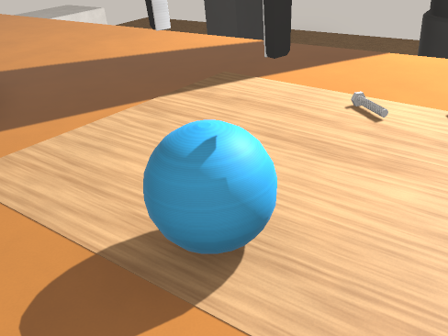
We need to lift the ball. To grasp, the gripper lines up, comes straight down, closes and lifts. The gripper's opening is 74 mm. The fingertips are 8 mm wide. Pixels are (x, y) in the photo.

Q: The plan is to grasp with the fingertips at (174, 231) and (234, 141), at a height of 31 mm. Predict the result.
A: It's held firmly, and lifts cleanly.
